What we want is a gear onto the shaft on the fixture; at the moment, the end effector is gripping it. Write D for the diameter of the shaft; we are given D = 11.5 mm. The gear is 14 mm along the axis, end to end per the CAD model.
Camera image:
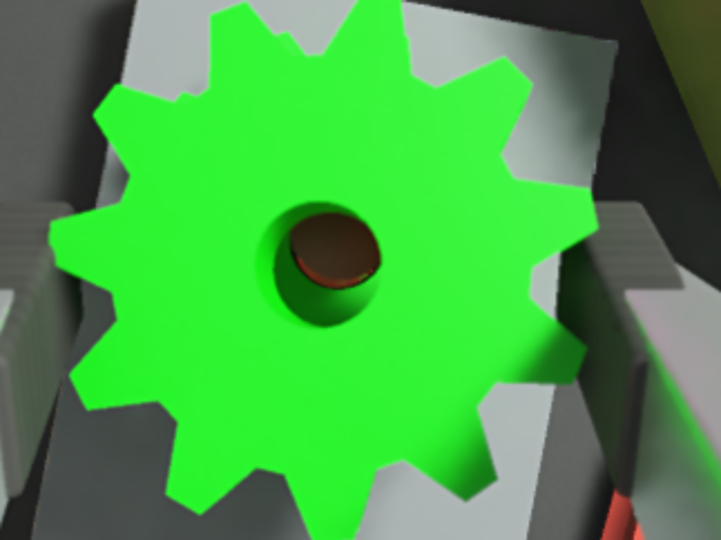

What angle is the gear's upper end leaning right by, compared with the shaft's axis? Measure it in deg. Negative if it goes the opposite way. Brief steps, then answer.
Leading end at (330, 270)
10 mm back along its center line: (322, 266)
If it were straight, that would be at (331, 266)
The difference has a component of 9.1 px left
At about 9.81 px/mm, that's 9.1 / 9.81 = 0.9 mm
Its upper end leans asin(0.9 / 10) = 5° that way, so its leading end points right
Final answer: -5
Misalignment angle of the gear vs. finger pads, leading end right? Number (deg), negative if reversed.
5
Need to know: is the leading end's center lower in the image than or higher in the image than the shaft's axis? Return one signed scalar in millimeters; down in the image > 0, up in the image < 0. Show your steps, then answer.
Leading end at (330, 270), shaft at (341, 228)
Gap along the axis ≈ 2.7 mm
Pushed straight on, it lands at (330, 270)
Its miss has a component of 42.1 px down in the image
Scale that way ≈ 8.96 px/mm
Offset = 42.1 / 8.96 = 4.7 mm
Final answer: 4.7
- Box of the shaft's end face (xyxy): [290, 177, 392, 280]
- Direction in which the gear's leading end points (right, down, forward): [0.09, 0.03, 1.00]
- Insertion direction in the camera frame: [0.00, 0.02, 1.00]
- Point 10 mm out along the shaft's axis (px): (343, 222)
